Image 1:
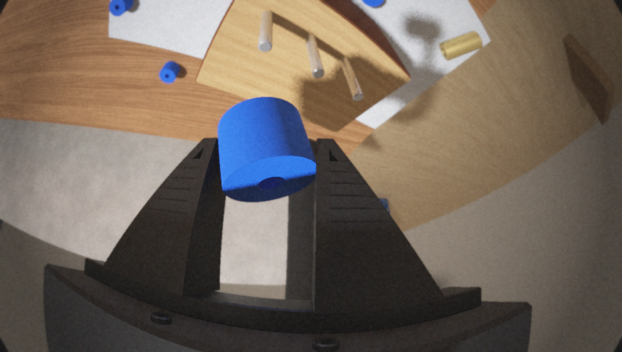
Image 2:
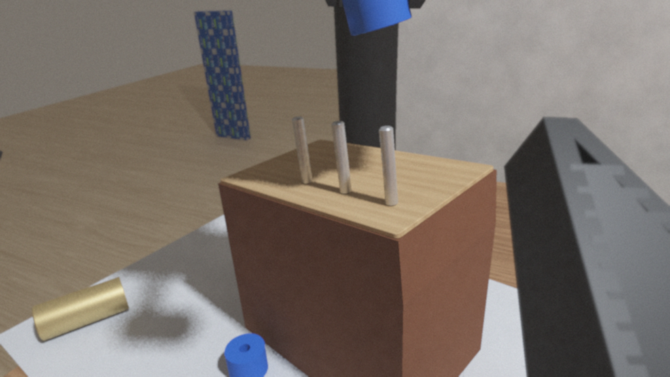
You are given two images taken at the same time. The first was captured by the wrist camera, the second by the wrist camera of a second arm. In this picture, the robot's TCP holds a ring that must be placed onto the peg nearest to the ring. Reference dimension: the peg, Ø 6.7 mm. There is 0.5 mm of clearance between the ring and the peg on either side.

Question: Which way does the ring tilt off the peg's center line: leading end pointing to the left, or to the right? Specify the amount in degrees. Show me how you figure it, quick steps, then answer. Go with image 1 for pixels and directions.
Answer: Leading end at [259, 127]
20 mm back along its center line: [270, 181]
If it were straight, that would be at [260, 183]
The difference has a component of 10.8 px to the right
At about 3.47 px/mm, that's 10.8 / 3.47 = 3.1 mm
Its tail end leans asin(3.1 / 20) = 9° that way, so its leading end points to the left
Answer: 9° left
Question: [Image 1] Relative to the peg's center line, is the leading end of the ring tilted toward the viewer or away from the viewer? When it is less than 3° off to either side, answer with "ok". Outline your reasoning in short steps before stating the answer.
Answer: Leading end at [259, 127]
20 mm back along its center line: [270, 181]
If it were straight, that would be at [260, 183]
The difference has a component of 1.0 px toward the viewer
At about 1.4 px/mm, that's 1.0 / 1.4 = 0.7 mm
Its tail end leans asin(0.7 / 20) = 2° that way, so its leading end points away from the viewer
Answer: ok
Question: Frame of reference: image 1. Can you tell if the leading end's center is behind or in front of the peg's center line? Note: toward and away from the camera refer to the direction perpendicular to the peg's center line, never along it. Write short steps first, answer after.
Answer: Image 1: leading end at [259, 127], peg at [265, 47]
Image 2: leading end at [381, 26], peg at [385, 127]
Let g be the gap along the axis, d the offset away from image 1's camera, and s the offset to the right in image 1
s ≈ -1.0 mm
In image 1 it looks 26.1 mm out along the axis: 0.52 g + 0.86 d + 0.01 s = 26.1
In image 2 it looks 44.9 mm out along the axis: 0.97 g + 0.26 d + 0.05 s = 44.9
Solving: g = 45.6 mm, d = 2.8 mm
Answer: Behind
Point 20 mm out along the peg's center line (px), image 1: [263, 72]
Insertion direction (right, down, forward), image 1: [-0.12, -0.90, 0.41]
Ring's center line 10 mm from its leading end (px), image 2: [375, 3]
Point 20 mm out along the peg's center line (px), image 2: [382, 85]
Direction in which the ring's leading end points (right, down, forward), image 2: [0.28, 0.89, 0.36]
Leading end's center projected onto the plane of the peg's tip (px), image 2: [388, 125]
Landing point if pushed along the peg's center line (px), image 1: [262, 52]
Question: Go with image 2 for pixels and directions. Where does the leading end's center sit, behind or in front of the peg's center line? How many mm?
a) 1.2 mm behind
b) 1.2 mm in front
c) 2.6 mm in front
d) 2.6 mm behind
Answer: d
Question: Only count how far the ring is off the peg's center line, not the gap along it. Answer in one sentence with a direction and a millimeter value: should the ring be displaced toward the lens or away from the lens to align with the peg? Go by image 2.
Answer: It should be displaced 2.6 mm toward the lens.
